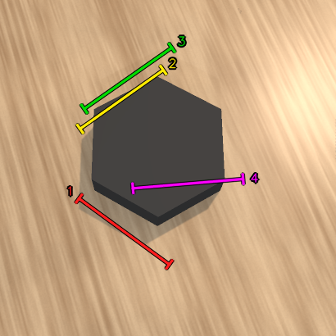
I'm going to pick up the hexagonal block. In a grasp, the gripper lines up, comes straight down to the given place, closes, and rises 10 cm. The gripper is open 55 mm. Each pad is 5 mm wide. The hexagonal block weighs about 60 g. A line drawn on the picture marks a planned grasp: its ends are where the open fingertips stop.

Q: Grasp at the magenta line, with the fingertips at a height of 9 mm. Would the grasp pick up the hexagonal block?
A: No.
